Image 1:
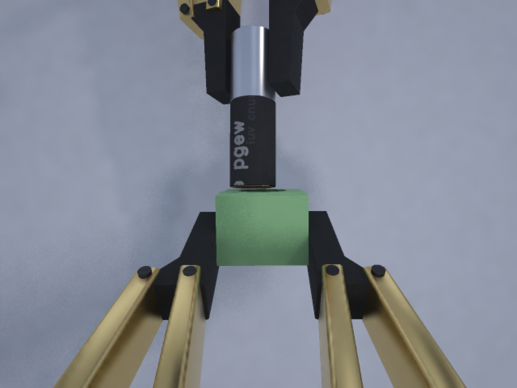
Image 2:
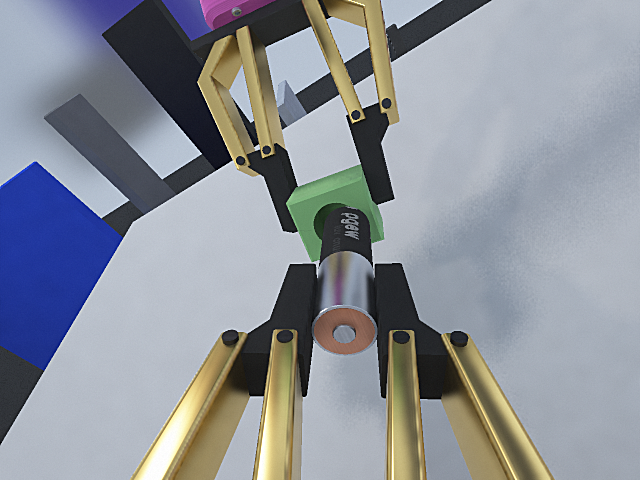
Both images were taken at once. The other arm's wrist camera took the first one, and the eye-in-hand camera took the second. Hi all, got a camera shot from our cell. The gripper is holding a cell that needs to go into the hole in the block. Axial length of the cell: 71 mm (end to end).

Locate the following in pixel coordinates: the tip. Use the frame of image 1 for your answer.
(252, 187)
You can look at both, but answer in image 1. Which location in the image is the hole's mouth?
(262, 190)
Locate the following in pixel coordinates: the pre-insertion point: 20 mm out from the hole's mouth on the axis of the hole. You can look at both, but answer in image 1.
(262, 145)
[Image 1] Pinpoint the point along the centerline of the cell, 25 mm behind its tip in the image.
(252, 133)
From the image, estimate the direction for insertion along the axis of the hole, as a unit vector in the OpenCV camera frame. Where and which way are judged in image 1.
[0.01, 1.00, 0.07]
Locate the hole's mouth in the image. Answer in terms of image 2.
(336, 224)
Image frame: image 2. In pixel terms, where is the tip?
(346, 226)
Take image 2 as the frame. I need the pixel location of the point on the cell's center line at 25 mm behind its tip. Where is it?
(346, 255)
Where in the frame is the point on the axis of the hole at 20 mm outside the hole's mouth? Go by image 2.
(333, 241)
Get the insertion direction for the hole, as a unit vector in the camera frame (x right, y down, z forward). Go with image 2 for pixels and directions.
[0.09, -0.39, 0.92]
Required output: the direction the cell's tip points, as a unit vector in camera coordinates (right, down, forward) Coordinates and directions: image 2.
[0.05, -0.50, 0.86]
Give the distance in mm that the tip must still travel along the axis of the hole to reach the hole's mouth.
1.4 mm
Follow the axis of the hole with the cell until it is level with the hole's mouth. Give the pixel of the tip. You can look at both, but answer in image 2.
(347, 225)
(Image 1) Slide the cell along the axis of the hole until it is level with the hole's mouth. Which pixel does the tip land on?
(252, 190)
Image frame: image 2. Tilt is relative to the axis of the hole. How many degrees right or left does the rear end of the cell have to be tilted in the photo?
3.2° left.
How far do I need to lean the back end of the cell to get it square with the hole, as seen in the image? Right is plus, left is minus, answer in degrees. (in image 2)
-3.2°
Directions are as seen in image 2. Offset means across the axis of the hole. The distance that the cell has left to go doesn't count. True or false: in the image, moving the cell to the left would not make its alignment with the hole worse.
True
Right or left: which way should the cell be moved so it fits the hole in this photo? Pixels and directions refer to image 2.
left
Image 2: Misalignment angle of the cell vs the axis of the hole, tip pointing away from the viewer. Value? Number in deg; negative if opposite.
-6.8
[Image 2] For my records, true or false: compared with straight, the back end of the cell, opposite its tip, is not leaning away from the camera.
False
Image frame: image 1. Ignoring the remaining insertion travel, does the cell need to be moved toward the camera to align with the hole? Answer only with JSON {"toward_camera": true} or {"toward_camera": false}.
{"toward_camera": true}
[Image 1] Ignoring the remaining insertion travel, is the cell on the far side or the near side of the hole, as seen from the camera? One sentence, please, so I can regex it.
It is on the far side.
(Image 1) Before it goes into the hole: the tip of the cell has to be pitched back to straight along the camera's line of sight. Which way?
Away from the lens
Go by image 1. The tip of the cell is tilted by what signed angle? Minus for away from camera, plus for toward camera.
+7.4°
